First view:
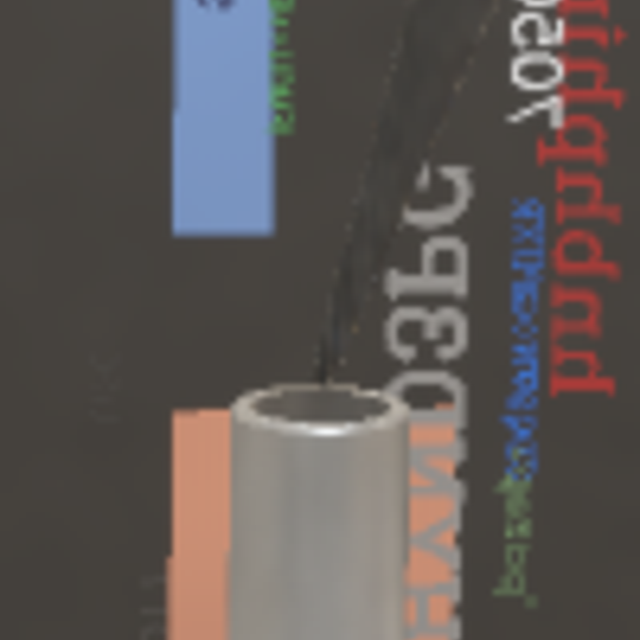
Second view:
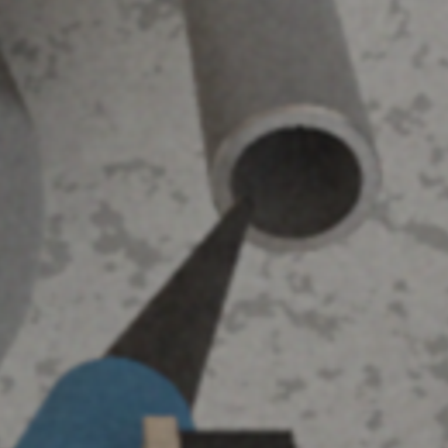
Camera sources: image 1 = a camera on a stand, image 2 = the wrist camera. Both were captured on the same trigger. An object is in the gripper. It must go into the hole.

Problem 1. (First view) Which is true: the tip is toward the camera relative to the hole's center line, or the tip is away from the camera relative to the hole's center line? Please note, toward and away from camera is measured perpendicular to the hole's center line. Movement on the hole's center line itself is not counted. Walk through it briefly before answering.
The first view: tip at (318, 387), hole at (320, 406)
The second view: tip at (244, 205), hole at (296, 182)
Let g be the gap along the axis, d the offset away from the first view's camera, and s the offset to the right in the first view
s ≈ -0.2 mm
In the first view it looks 1.7 mm out along the axis: 0.97 g + 0.25 d = 1.7
In the second view it looks -4.9 mm across the axis (right is positive): -0.99 d - 0.14 s = -4.9
Solving: g = 0.5 mm, d = 5.0 mm
Answer: away

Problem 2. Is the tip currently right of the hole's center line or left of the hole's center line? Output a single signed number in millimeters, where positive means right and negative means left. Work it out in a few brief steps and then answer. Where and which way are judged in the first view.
Tip at (318, 387), hole at (320, 406)
Gap along the axis ≈ 0.5 mm
Pushed straight in, it lands at (318, 392)
Its miss has a component of 2.7 px left
Scale that way ≈ 11.7 px/mm
Offset = 2.7 / 11.7 = 0.2 mm
Answer: -0.2

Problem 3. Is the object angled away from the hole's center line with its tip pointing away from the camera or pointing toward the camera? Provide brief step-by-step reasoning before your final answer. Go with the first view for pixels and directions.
If it were straight, the object would be seen about 76° from end-on
It's seen about 88° from end-on
Its tail end leans 88 - 76 = 12° away from the camera, so its tip points toward the camera
Answer: toward

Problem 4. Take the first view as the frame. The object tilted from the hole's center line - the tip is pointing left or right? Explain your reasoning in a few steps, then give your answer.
Tip at (318, 387)
30 mm back along its center line: (431, 61)
If it were straight, that would be at (323, 47)
The difference has a component of 108.7 px right
At about 11.72 px/mm, that's 108.7 / 11.72 = 9.3 mm
Its tail end leans asin(9.3 / 30) = 18° that way, so its tip points left
Answer: left
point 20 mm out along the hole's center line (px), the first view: (323, 179)
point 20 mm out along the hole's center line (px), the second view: (326, 323)
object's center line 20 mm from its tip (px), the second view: (197, 291)
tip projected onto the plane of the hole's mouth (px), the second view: (244, 202)
